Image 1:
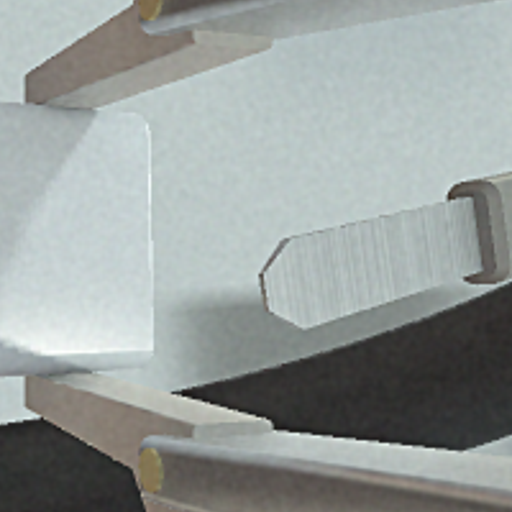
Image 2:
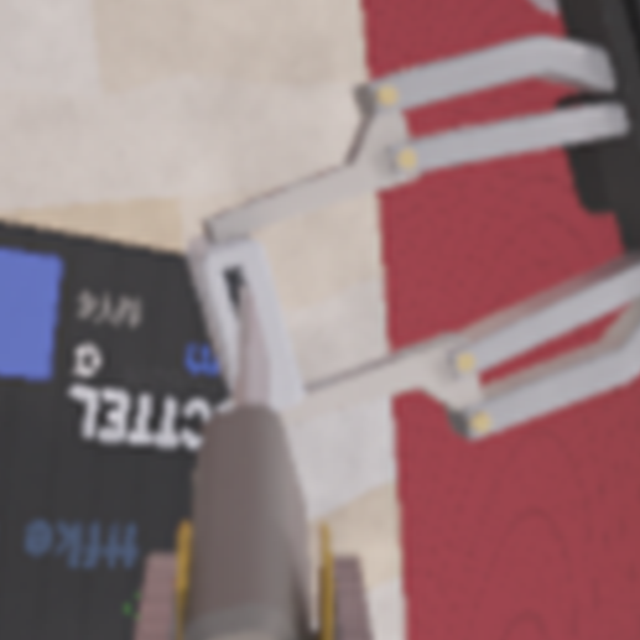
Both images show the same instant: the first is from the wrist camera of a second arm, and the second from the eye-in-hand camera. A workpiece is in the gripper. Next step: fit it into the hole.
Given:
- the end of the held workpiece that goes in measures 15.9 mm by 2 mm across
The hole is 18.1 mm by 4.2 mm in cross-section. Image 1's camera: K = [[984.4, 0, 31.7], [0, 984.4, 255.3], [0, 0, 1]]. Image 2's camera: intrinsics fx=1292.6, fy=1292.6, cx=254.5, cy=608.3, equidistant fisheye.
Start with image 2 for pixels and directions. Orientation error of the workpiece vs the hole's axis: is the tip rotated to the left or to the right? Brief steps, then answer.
Tip at (254,310)
50 mm back along its center line: (254,414)
If it were straight, that would be at (291,351)
The difference has a component of 35.6 px to the left
At about 6.34 px/mm, that's 35.6 / 6.34 = 5.6 mm
Its tail end leans asin(5.6 / 50) = 6° that way, so its tip points to the right
=> Right

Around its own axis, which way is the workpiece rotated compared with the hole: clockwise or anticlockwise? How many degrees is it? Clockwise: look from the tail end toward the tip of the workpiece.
0°

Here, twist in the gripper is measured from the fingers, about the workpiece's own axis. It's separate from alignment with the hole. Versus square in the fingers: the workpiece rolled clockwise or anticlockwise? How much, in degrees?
14° anticlockwise

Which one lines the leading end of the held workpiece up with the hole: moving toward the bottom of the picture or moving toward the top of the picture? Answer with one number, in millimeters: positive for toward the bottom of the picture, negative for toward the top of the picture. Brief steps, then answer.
Tip at (254,310), hole at (242,307)
Gap along the axis ≈ 27.3 mm
Pushed straight in, it lands at (240,294)
Its miss has a component of 13.2 px toward the top of the picture
Scale that way ≈ 4.61 px/mm
Offset = 13.2 / 4.61 = 2.9 mm
=> 2.9

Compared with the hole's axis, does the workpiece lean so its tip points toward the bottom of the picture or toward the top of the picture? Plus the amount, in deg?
12° up

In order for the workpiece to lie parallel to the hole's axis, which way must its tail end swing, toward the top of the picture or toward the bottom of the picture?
Up
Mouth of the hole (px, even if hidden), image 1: (126,275)
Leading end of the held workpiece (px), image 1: (263,292)
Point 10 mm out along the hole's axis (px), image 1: (178,275)
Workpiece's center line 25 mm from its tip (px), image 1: (350,268)
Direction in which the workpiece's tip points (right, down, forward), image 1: [-0.78, 0.15, -0.61]
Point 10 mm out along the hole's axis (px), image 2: (247,313)
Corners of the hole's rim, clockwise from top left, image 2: (221,270), (240,264), (262,344), (244,350)
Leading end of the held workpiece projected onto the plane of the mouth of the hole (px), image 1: (127,294)

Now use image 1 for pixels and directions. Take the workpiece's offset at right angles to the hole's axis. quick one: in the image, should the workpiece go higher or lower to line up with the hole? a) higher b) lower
a

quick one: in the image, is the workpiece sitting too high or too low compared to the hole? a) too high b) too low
b
